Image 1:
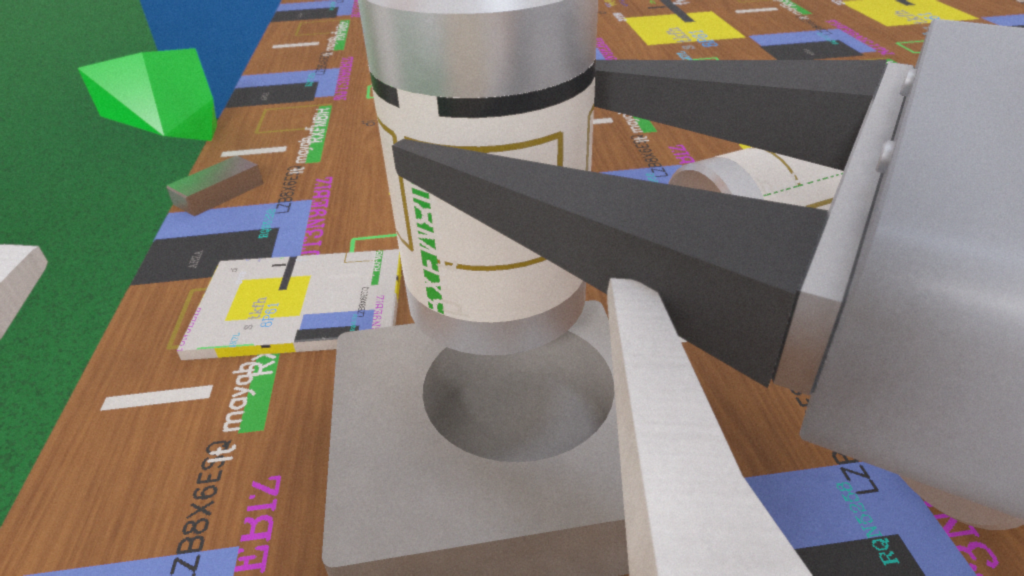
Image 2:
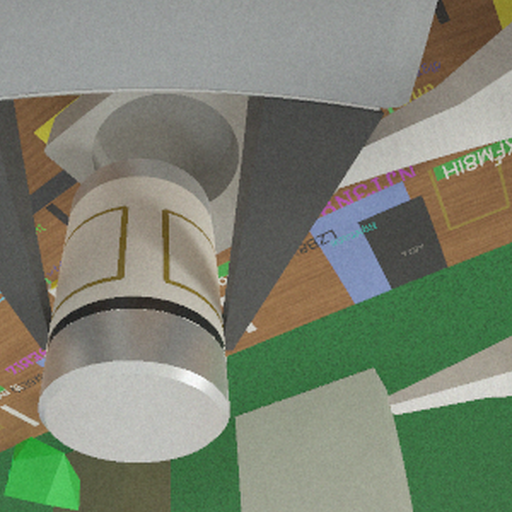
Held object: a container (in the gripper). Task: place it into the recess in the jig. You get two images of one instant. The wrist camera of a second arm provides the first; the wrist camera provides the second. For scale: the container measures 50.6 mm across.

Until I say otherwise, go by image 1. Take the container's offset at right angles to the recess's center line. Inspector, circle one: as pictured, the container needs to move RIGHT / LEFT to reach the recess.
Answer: Right
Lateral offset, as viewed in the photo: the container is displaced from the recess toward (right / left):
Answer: Left
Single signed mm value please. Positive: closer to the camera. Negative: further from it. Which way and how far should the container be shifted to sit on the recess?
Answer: 14
